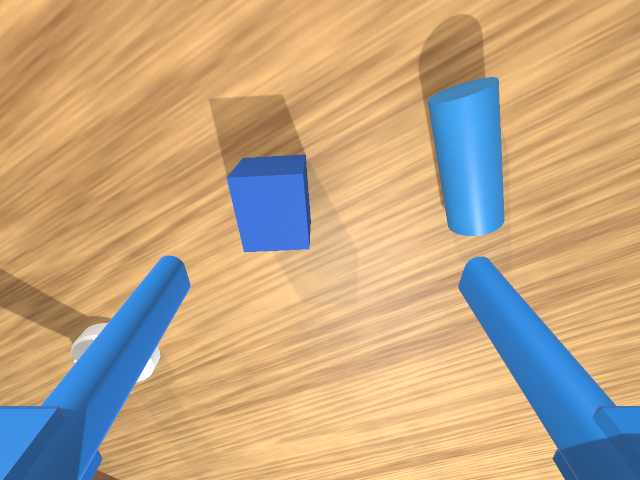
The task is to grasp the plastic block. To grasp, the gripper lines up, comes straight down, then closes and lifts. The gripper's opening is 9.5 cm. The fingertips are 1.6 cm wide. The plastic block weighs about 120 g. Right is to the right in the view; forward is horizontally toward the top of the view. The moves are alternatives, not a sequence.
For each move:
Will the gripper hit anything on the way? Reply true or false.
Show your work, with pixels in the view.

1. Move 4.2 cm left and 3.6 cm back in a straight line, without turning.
Path of the gripper's tip: [325, 273] to [222, 342]
Height above the table: 14.7 cm to 14.7 cm
Nothing is in the way.
Answer: false

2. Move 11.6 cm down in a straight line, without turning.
Path of the gripper's tip: [325, 273] to [321, 168]
Height above the table: 14.7 cm to 3.1 cm
After 10.2 cm, a finger hits the plastic block at [237, 177].
Answer: true

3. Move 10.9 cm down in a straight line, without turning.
Path of the gripper's tip: [325, 273] to [321, 172]
Height above the table: 14.7 cm to 3.8 cm
After 10.2 cm, a finger hits the plastic block at [237, 177].
Answer: true

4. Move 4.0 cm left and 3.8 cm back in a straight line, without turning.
Path of the gripper's tip: [325, 273] to [228, 345]
Height above the table: 14.7 cm to 14.7 cm
Nothing is in the way.
Answer: false

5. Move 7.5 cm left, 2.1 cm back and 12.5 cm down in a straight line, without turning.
Path of the gripper's tip: [325, 273] to [222, 192]
Height above the table: 14.7 cm to 2.2 cm
After 11.9 cm, a finger hits the plastic block at [303, 207].
Answer: true
